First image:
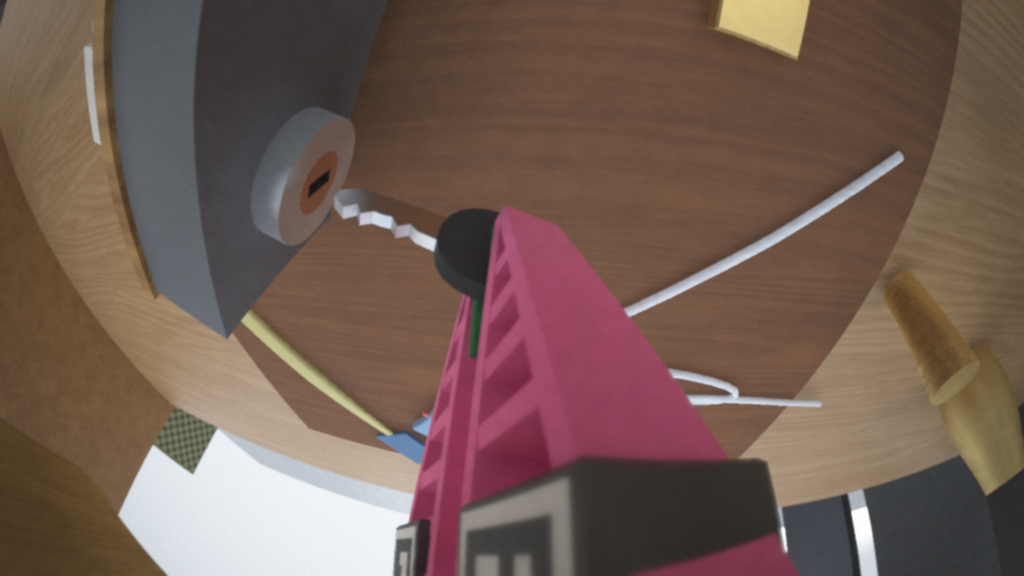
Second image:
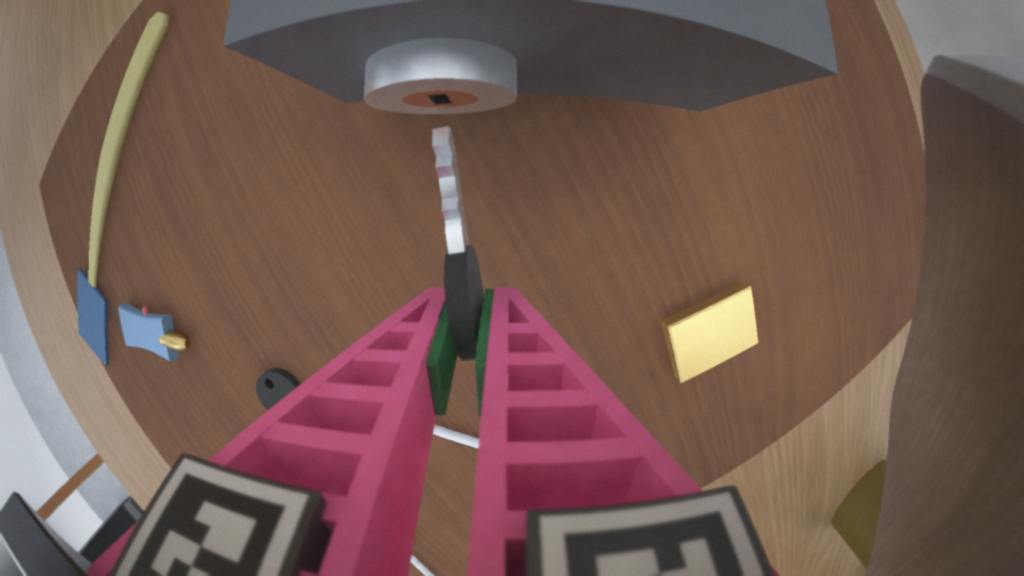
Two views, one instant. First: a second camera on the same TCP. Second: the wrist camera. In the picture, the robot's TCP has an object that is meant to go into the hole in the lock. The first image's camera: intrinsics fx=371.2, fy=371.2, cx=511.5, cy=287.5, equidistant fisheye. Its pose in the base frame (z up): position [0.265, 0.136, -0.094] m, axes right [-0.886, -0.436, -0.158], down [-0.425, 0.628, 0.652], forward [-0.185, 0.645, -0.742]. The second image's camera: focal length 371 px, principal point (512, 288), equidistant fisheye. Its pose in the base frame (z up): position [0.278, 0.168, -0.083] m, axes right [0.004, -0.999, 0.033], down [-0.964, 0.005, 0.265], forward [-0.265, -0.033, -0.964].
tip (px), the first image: (337, 198)
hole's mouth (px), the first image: (319, 182)
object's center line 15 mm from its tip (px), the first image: (414, 225)
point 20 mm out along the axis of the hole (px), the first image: (413, 227)
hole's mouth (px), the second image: (440, 99)
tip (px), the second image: (441, 128)
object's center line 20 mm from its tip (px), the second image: (459, 250)
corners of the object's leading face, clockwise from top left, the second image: (432, 129), (448, 126), (450, 128), (435, 130)
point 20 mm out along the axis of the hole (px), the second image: (440, 217)
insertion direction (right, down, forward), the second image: [0.00, -0.96, -0.27]
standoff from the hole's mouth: 6 mm
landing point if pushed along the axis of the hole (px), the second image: (442, 95)
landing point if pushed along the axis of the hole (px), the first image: (311, 186)
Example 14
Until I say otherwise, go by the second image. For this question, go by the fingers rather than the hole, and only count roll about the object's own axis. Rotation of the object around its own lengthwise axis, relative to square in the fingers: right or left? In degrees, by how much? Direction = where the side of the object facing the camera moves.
0.0°
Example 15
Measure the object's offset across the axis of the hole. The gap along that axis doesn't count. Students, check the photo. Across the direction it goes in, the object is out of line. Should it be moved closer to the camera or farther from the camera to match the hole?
Farther
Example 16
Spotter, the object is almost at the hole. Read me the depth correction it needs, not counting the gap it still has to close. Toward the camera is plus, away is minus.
-3 mm
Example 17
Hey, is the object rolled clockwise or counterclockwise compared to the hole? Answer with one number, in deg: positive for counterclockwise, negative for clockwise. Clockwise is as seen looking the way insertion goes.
1.9
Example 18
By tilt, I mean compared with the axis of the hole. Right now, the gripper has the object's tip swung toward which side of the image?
Left
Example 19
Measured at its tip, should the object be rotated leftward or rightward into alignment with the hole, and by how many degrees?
Rightward, 7.7°
